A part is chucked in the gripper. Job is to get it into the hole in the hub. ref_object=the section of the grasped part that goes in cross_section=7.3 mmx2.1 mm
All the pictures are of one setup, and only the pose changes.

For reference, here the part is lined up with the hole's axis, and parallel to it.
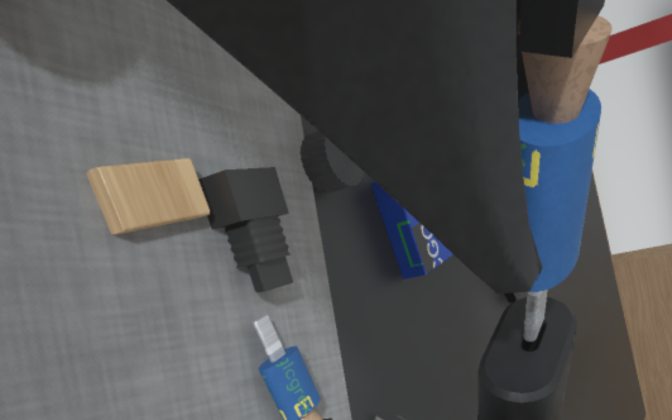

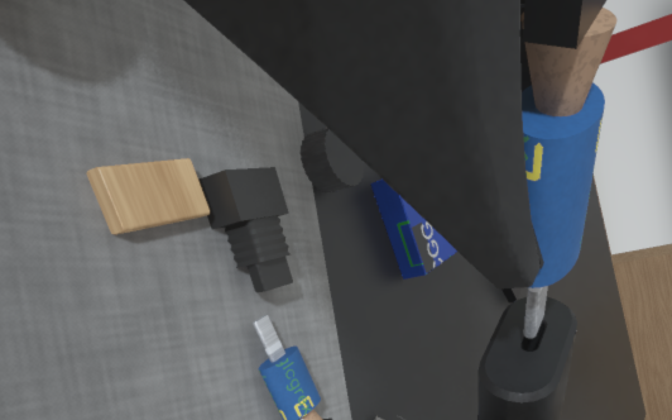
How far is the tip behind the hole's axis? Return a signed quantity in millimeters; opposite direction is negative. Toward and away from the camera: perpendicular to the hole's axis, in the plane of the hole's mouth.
0

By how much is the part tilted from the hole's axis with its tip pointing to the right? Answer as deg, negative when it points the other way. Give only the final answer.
-0.5
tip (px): [533, 324]
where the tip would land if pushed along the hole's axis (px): [532, 335]

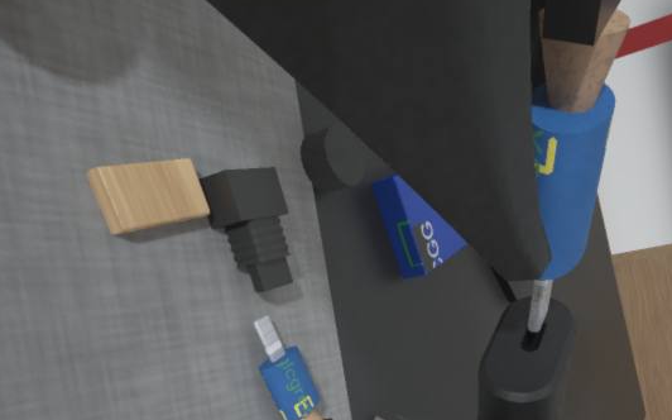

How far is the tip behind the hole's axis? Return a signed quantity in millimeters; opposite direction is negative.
2

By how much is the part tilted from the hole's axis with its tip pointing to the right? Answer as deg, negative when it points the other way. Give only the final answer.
-2.0
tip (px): [537, 319]
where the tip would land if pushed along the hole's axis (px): [537, 326]

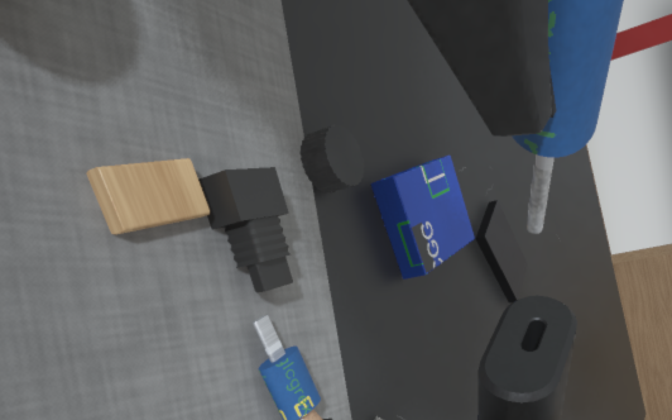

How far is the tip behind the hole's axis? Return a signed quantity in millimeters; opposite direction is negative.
-3

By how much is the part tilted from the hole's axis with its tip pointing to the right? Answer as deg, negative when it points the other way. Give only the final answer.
-2.8
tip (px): [535, 217]
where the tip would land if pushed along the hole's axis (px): [523, 347]

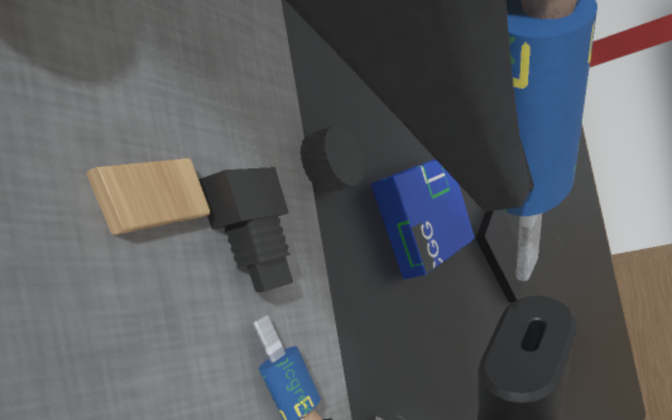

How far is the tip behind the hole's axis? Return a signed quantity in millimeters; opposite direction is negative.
2

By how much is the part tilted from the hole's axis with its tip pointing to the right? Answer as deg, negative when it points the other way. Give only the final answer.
0.0
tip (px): [527, 267]
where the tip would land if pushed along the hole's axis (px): [522, 323]

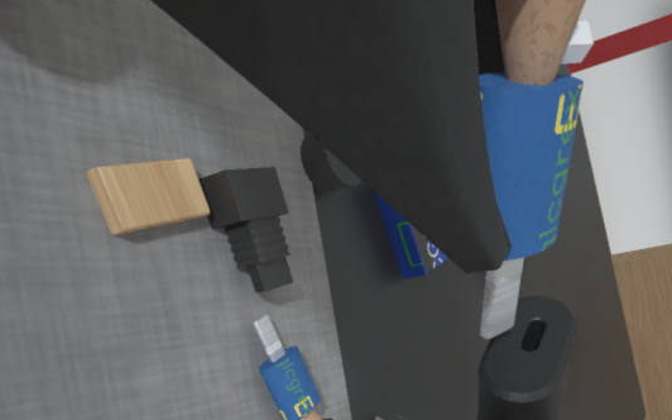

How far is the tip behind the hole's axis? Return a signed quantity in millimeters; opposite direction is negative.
-4

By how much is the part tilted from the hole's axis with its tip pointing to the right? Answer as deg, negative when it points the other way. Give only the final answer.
-3.8
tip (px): [497, 330]
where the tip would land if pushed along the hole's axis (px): [496, 350]
